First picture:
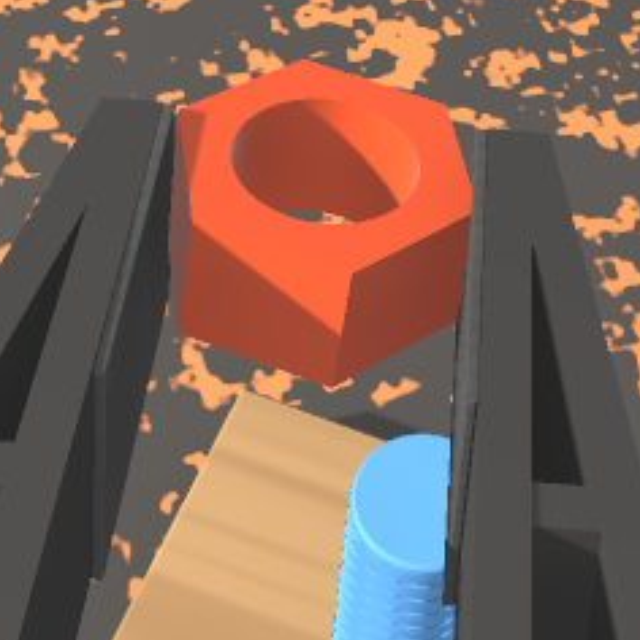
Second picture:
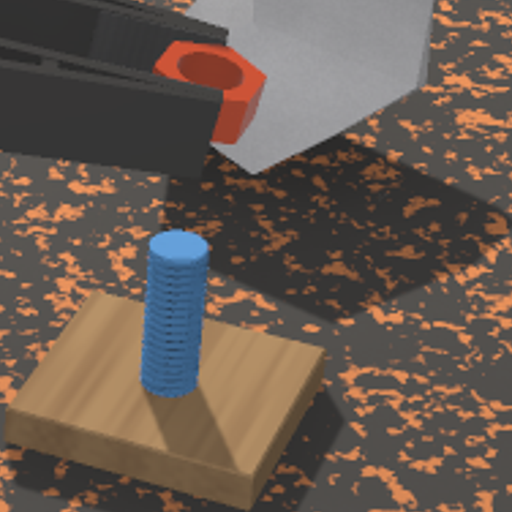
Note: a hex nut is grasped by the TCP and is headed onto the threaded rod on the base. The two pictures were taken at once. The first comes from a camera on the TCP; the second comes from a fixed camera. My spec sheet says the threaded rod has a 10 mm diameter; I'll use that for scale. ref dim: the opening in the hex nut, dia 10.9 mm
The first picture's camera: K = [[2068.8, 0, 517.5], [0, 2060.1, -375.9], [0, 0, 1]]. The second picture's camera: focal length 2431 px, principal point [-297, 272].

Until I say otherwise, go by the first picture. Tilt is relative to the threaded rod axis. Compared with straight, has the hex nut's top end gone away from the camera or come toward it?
Away
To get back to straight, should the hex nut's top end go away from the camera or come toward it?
Toward
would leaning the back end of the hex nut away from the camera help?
no
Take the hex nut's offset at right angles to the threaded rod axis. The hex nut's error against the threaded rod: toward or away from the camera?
Away
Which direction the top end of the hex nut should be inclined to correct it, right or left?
It should be inclined to the left.
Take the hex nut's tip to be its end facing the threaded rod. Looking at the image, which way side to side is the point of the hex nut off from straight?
Left
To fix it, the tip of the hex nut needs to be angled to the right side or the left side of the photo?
It needs to be angled to the right side.
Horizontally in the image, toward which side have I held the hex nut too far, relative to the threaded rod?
The left.
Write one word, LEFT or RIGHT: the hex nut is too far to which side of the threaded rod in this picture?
LEFT
